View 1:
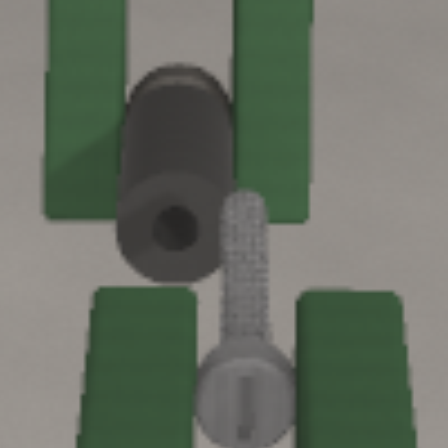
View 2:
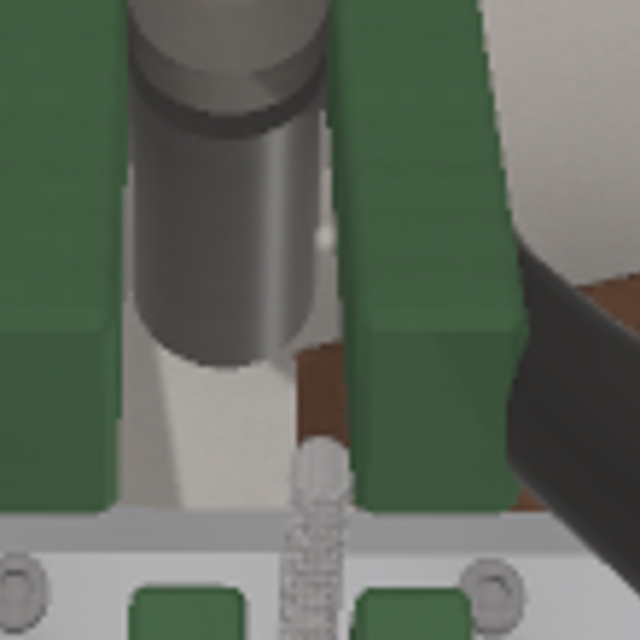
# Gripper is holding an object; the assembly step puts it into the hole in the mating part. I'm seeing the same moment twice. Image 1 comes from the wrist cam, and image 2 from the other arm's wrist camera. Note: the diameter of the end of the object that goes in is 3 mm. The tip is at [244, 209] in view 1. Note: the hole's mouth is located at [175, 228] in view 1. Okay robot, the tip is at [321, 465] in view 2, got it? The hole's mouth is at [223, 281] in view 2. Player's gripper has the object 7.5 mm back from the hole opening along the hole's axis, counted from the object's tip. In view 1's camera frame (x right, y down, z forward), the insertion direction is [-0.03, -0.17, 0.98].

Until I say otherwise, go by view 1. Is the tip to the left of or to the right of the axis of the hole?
Right

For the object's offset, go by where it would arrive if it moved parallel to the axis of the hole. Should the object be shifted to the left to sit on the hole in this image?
Yes

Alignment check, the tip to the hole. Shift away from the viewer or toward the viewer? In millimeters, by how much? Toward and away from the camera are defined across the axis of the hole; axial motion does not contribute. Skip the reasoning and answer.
Away, 4.6 mm

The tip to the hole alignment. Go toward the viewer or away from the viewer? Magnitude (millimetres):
Away, 4.6 mm
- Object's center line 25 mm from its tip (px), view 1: [245, 395]
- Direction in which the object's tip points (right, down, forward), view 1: [-0.02, -0.18, 0.98]
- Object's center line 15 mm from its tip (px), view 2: [307, 620]
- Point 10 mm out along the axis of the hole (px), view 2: [222, 396]
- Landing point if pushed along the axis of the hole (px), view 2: [326, 378]
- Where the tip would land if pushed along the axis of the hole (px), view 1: [242, 166]
